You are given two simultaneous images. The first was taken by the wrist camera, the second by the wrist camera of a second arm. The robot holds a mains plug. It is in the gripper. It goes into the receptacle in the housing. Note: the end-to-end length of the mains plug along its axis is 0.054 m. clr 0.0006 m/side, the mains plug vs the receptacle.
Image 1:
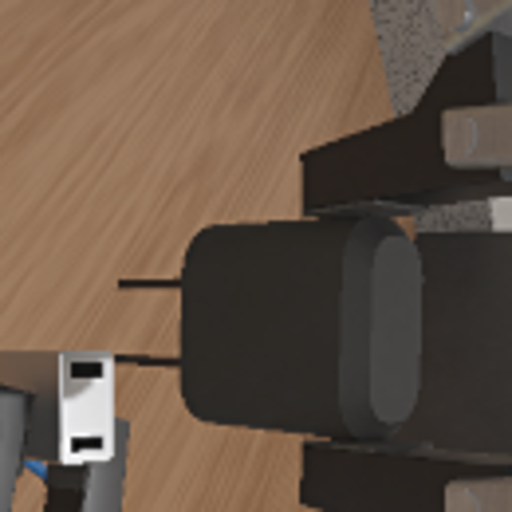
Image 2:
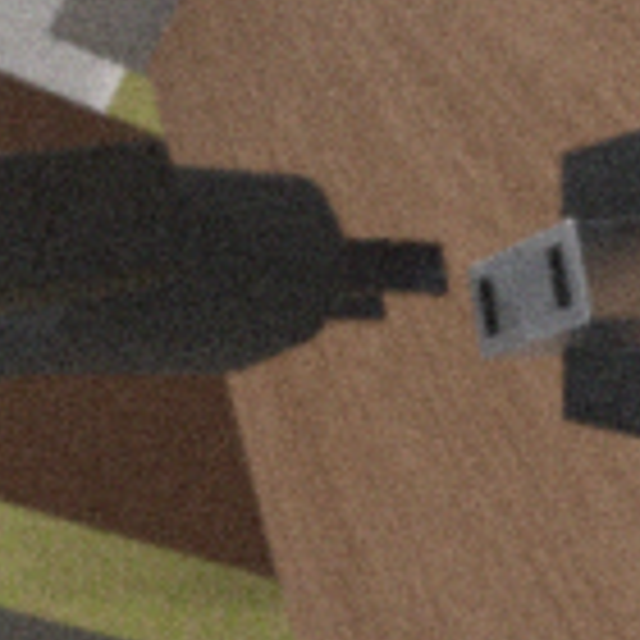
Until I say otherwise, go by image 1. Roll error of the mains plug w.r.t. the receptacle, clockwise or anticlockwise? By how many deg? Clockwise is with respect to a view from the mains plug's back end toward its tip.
0 degrees

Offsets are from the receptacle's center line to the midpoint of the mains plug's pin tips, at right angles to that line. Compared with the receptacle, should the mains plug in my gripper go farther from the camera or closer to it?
It should go closer to the camera.

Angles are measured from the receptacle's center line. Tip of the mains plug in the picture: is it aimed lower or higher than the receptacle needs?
higher

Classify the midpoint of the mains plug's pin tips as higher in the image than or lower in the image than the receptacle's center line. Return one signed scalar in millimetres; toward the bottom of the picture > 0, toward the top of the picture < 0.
-14.6

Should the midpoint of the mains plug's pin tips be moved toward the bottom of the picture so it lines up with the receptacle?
yes
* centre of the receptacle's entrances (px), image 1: (88, 406)
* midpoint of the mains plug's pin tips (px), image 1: (128, 322)
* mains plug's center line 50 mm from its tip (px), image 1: (372, 328)
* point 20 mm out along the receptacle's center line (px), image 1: (170, 412)
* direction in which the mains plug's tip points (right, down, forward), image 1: [-0.61, -0.04, 0.79]
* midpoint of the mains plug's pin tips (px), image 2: (412, 283)
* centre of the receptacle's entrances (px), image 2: (522, 292)
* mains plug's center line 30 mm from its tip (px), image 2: (197, 276)
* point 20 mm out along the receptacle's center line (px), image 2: (380, 289)
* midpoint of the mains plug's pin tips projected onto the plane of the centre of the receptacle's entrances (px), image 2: (442, 284)
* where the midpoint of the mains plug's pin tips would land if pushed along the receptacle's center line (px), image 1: (110, 322)

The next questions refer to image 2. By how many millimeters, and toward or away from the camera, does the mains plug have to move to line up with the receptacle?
15.4 mm toward the camera.

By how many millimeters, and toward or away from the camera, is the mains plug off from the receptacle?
15.4 mm away from the camera.
